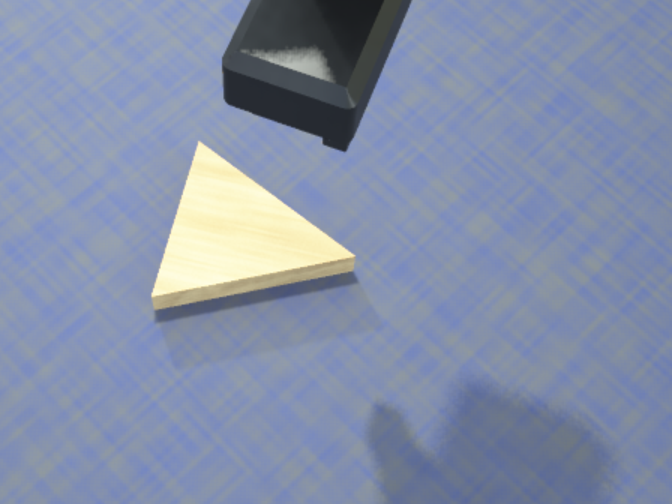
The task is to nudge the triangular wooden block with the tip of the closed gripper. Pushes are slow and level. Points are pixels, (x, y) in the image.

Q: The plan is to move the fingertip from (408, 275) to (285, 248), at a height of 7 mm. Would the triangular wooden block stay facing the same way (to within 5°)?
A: Yes.
